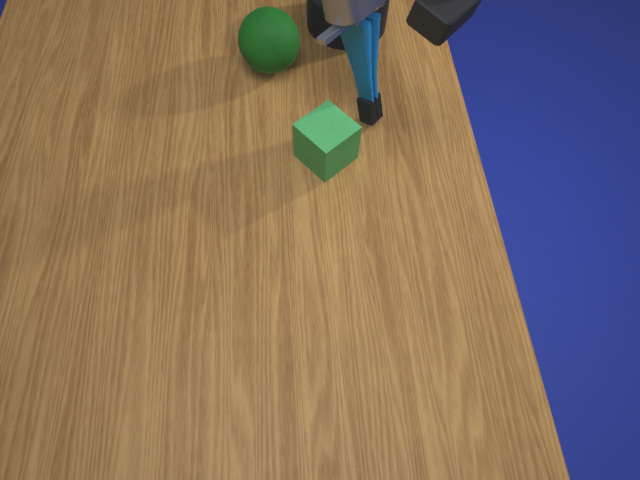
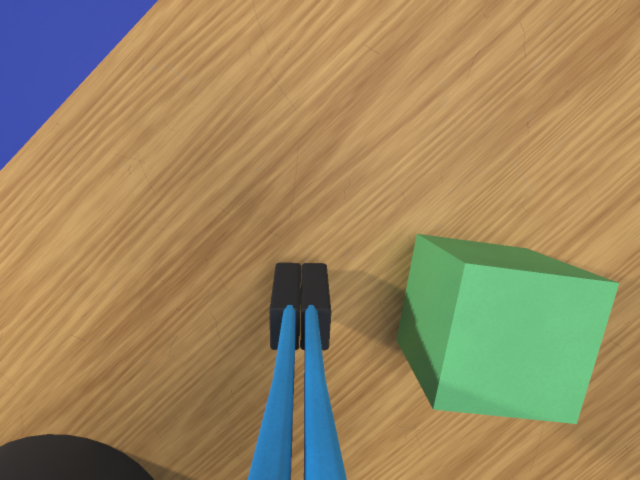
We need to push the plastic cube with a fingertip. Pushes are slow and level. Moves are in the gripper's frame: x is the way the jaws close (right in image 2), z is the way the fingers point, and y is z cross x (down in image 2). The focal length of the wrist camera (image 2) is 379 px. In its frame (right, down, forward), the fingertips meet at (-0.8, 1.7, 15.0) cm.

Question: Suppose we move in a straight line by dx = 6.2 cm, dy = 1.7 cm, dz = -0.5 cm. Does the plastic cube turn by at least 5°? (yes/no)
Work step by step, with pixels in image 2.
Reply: The push goes from (301, 281) to (450, 323).
In image 2, it goes mostly right.
The center of mass is at (486, 317). Projected to the push's height, it's at (466, 299).
The push's line passes below the center of mass.
Pushing right, below the center of mass, turns it counterclockwise.
Answer: yes

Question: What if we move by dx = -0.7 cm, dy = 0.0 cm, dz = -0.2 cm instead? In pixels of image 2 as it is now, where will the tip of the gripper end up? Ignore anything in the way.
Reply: (282, 283)
